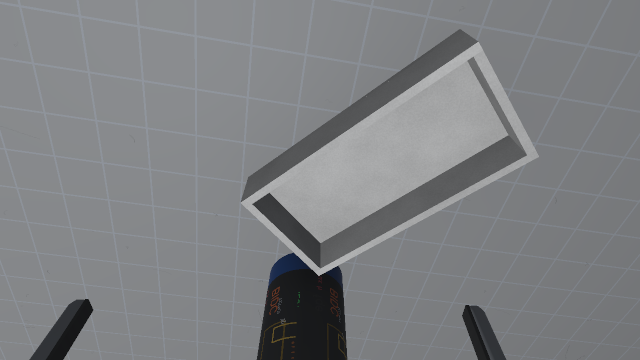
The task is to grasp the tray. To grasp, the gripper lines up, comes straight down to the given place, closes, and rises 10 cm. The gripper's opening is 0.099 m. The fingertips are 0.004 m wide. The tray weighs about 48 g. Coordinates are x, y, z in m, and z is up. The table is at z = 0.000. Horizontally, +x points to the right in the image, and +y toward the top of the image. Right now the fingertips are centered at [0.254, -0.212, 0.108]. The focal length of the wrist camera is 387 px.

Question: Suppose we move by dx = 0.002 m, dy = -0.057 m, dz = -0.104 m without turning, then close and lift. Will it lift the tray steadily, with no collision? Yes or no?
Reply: No

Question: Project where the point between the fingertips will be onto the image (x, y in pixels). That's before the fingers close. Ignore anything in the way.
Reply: [304, 226]

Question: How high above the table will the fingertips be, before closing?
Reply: 0.004 m

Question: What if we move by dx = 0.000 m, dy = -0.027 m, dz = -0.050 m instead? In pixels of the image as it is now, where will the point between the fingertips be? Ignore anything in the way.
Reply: [293, 251]

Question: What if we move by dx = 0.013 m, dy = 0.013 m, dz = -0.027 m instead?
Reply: [326, 206]
